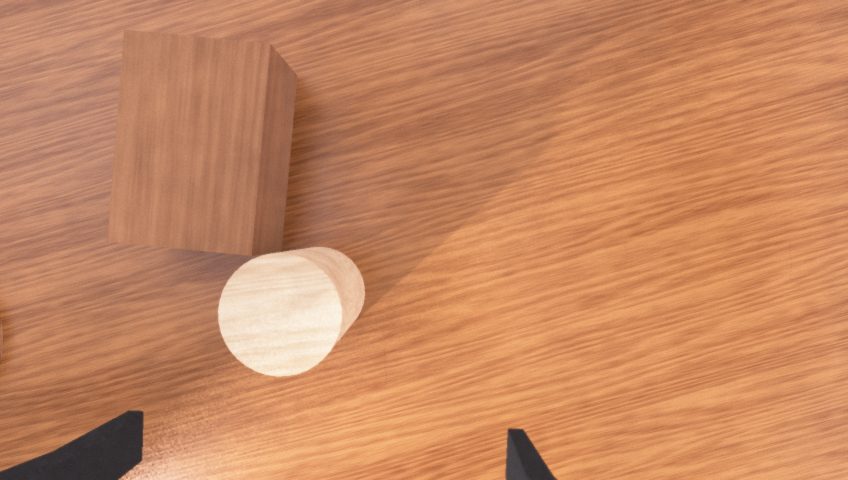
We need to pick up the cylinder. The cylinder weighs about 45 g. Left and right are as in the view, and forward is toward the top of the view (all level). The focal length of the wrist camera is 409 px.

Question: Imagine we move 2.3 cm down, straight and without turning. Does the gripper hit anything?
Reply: No

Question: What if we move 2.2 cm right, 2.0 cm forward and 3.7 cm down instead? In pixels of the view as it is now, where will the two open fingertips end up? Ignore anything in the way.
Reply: [267, 335] and [546, 347]

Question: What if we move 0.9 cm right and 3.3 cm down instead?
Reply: [229, 392] and [513, 405]

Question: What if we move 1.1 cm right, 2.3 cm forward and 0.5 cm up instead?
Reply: [166, 365] and [549, 382]
